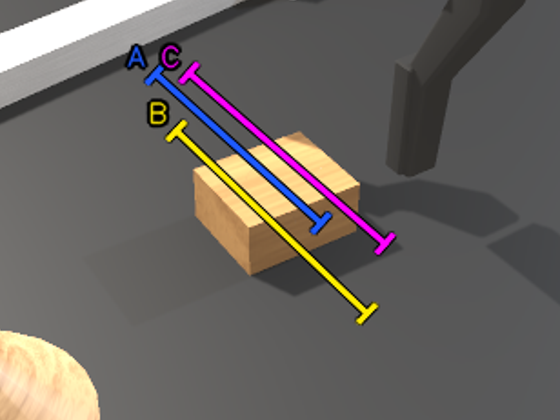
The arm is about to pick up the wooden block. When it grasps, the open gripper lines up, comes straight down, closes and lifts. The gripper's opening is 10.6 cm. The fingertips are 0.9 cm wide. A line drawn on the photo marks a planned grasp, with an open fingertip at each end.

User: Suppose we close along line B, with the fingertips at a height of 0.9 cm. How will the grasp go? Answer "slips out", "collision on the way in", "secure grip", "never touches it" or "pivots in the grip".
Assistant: secure grip
